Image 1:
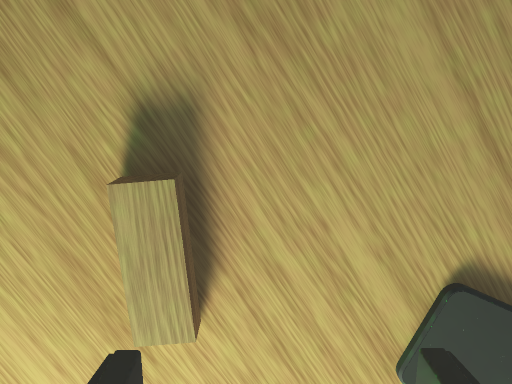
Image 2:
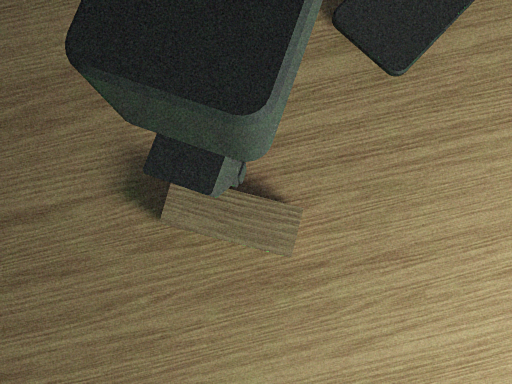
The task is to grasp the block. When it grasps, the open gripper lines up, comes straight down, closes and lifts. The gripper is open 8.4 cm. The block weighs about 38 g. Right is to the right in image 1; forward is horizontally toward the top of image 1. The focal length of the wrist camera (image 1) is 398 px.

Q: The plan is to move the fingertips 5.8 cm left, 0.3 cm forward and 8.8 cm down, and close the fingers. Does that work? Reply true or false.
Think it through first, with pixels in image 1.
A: Open fingertips: [76, 255] and [238, 254]
Their height above the table: 1.6 cm
Way in: clear.
The fingers overlap it by 0.5 cm from their tips.
Width at the pads: 3.3 cm
Once gripped, the pads press on it head-on.
Weight: about 38 g
Center of mass: [158, 259], 0.5 cm horizontally from the middle of where it's gripped
The pads can hold that.
Answer: true
